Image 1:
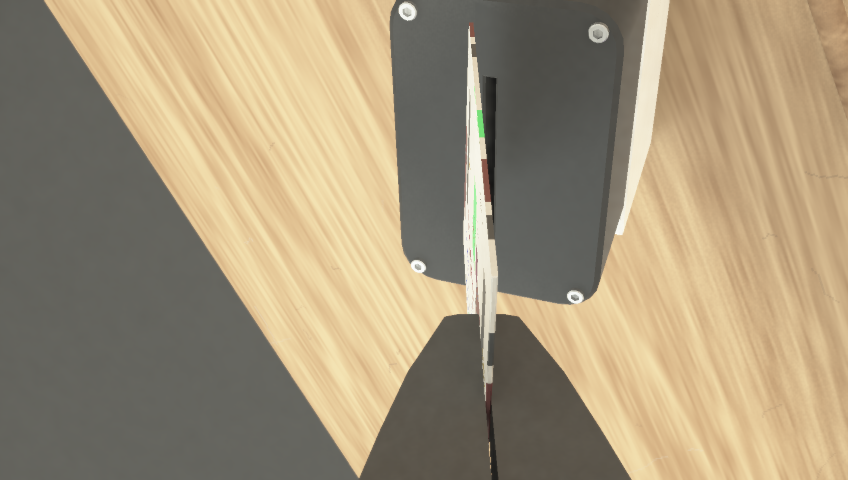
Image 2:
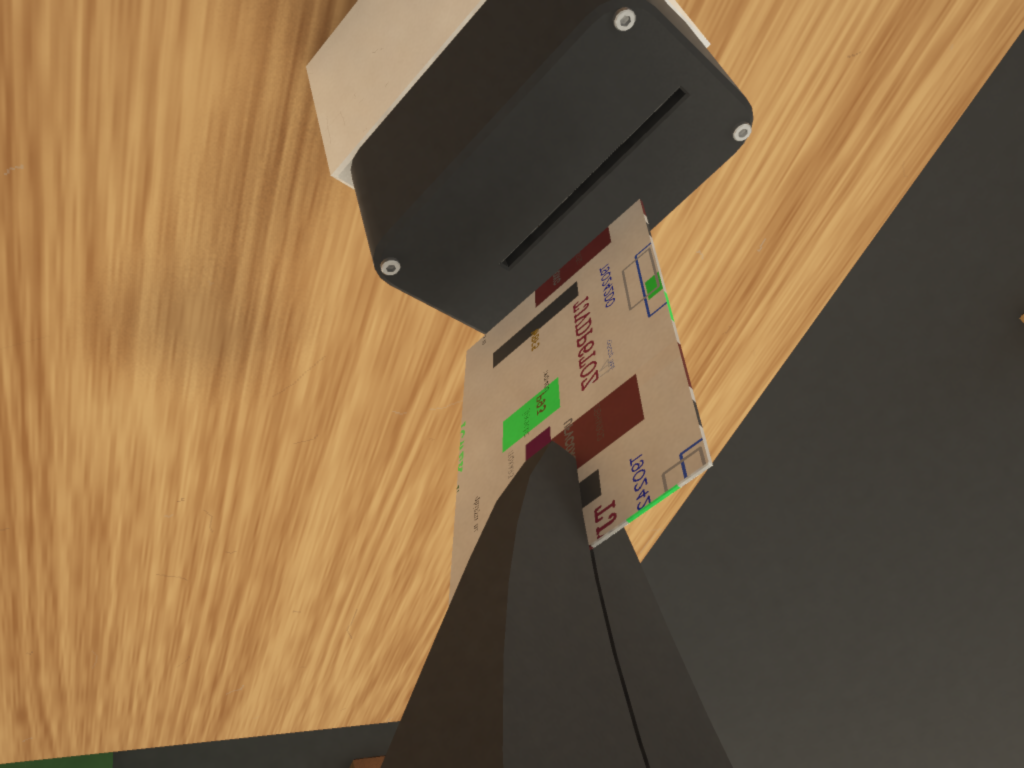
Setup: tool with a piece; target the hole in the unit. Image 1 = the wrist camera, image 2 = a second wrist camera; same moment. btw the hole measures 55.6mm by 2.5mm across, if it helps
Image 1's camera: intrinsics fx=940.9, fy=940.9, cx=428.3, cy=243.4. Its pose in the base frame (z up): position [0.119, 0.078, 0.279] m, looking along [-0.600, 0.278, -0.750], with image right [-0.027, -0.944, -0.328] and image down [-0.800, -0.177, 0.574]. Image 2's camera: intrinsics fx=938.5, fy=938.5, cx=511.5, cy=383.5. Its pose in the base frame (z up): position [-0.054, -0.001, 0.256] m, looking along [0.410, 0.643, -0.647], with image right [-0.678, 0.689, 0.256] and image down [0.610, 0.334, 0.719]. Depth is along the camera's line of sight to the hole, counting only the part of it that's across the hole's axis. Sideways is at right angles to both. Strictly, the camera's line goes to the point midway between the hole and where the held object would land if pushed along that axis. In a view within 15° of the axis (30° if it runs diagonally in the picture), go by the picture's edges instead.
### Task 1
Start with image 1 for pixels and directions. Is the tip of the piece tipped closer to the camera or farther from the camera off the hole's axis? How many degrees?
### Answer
9° farther
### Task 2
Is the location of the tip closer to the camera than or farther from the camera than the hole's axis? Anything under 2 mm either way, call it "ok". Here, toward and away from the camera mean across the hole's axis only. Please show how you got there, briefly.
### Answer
Image 1: tip at [467, 137], hole at [488, 181]
Image 2: tip at [549, 279], hole at [589, 184]
Let g be the gap along the axis, d the offset away from image 1's camera, and s the offset to the right in image 1
s ≈ -9.4 mm
In image 1 it looks -6.5 mm out along the axis: 0.59 g + 0.81 d + 0.03 s = -6.5
In image 2 it looks -17.7 mm across the axis (right is positive): 1.0 d + 0.09 s = -17.7
Solving: g = 12.6 mm, d = -16.9 mm
So: closer
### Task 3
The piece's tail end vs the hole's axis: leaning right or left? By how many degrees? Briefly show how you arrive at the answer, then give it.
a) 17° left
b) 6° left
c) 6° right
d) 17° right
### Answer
Tip at [467, 137]
50 mm back along its center line: [477, 273]
If it were straight, that would be at [386, 270]
The difference has a component of 79.8 px right
At about 5.52 px/mm, that's 79.8 / 5.52 = 14.5 mm
Its tail end leans asin(14.5 / 50) = 17° that way, so its tip points left
So: d
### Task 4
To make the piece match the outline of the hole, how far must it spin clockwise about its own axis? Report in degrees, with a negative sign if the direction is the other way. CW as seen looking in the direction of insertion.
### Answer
-1
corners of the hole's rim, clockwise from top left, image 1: [485, 77], [495, 79], [492, 271], [483, 269]
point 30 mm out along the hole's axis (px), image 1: [450, 252]
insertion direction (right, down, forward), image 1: [0.33, -0.57, 0.75]
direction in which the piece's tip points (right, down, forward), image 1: [0.00, -0.58, 0.81]
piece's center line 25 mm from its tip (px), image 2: [553, 340]
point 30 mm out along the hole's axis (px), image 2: [635, 270]
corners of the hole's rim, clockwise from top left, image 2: [501, 264], [680, 89], [687, 95], [509, 268]
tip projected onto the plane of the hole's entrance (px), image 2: [534, 244]
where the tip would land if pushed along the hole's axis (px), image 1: [483, 110]
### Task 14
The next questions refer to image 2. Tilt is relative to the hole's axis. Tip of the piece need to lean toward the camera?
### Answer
Yes
